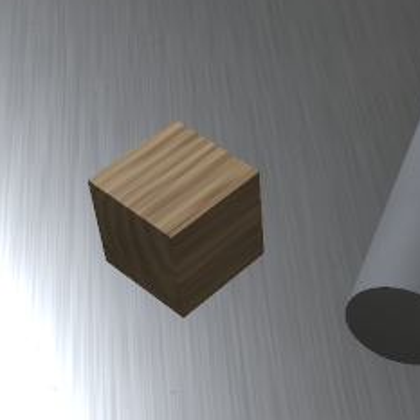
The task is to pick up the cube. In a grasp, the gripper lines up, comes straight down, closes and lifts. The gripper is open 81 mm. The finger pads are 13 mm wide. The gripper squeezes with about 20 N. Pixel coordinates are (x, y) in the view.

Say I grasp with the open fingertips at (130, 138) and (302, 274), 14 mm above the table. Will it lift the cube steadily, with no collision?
Yes.
